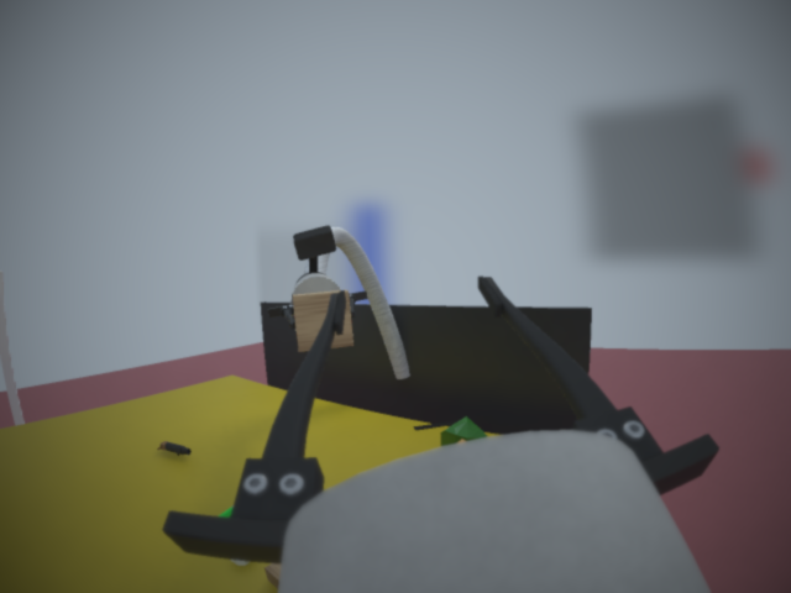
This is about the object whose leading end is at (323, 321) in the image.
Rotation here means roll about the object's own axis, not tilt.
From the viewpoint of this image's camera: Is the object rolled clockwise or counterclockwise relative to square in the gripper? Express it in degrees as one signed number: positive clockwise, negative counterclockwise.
5
